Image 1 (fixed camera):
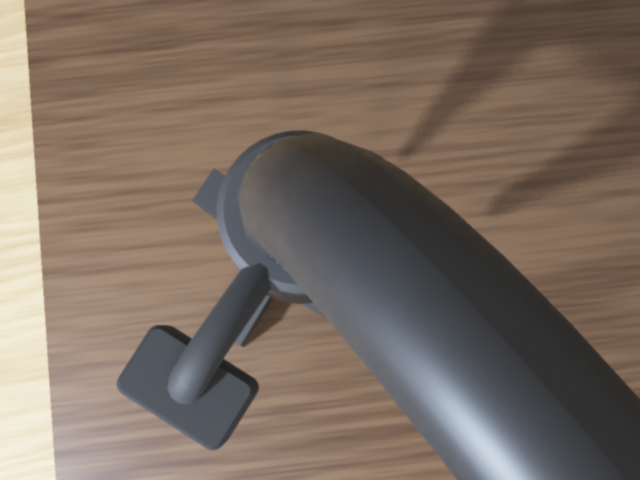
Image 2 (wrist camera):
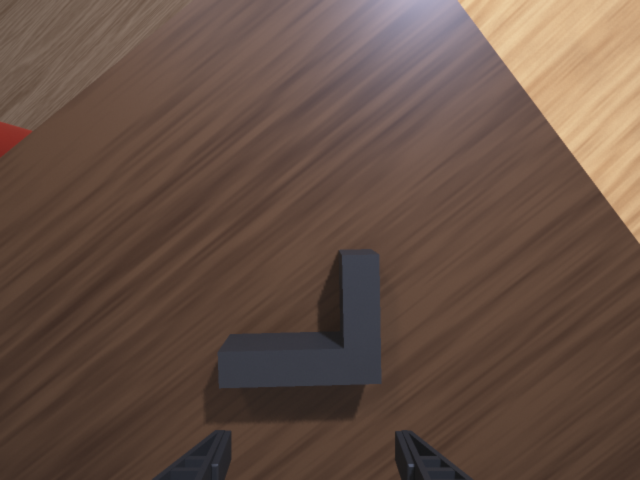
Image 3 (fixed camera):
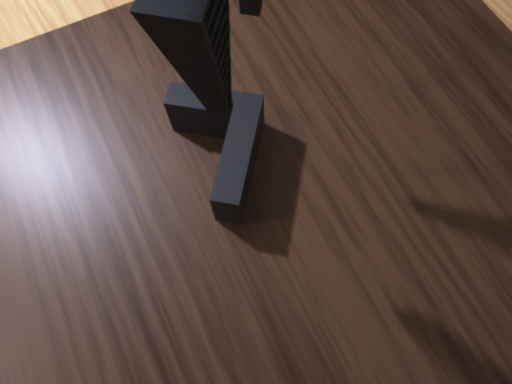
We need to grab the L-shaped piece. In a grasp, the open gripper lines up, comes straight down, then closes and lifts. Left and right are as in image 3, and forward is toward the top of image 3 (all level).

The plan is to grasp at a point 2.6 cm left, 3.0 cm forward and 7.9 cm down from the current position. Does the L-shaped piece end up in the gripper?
Yes
